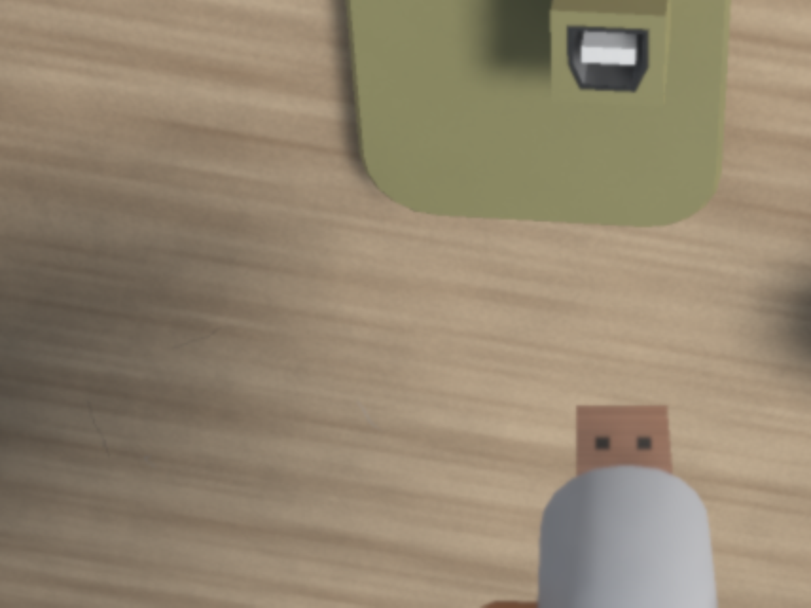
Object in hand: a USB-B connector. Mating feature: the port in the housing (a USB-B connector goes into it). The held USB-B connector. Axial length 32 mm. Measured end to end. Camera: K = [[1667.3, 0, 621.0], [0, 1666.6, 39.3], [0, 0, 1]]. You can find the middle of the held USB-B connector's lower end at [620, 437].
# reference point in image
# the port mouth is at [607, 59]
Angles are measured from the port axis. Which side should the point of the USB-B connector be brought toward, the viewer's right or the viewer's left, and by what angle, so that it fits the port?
The viewer's right, 5°

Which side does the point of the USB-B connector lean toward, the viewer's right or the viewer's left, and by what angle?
The viewer's left, 5°

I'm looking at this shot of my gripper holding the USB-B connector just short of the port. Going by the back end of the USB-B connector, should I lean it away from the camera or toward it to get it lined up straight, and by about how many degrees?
Away from the camera, 10°

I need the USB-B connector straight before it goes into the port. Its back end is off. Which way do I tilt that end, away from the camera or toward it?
Away from the camera.

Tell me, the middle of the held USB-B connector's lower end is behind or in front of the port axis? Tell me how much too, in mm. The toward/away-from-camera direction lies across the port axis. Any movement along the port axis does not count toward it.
1 mm in front

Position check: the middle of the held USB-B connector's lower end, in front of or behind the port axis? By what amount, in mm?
1 mm in front
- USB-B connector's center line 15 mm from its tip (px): [625, 552]
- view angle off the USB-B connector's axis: 37 deg
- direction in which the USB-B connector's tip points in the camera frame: [-0.02, -0.39, 0.92]
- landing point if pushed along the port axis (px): [659, 61]
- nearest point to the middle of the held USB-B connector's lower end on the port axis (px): [551, 434]
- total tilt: 11 deg
